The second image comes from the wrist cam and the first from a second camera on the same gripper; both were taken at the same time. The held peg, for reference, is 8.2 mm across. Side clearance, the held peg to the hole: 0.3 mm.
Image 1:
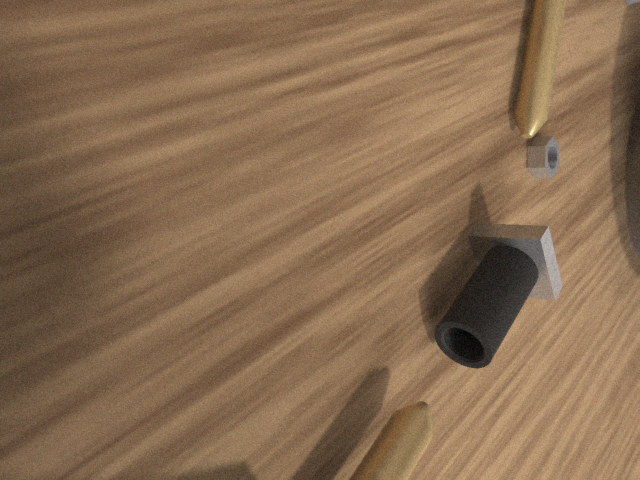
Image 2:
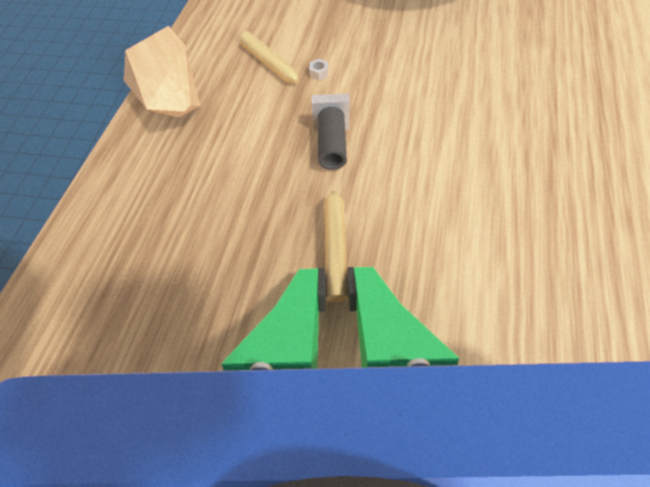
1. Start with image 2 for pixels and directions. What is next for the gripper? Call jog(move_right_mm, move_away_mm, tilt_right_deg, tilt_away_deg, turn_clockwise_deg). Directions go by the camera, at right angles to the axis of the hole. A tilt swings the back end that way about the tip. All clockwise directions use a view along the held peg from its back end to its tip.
jog(0.0, 0.0, 0, 0, 0)
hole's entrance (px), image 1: (462, 345)
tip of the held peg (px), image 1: (424, 406)
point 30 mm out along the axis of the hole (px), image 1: (389, 461)
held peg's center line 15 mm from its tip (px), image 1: (384, 469)
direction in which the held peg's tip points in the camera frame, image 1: [0.56, -0.58, 0.59]
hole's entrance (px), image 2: (332, 160)
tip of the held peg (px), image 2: (333, 192)
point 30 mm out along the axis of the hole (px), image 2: (334, 220)
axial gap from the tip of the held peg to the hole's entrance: 17 mm
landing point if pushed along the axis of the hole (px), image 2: (332, 160)
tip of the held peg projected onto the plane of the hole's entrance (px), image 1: (462, 345)

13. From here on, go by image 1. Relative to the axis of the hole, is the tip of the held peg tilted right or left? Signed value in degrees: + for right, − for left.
0
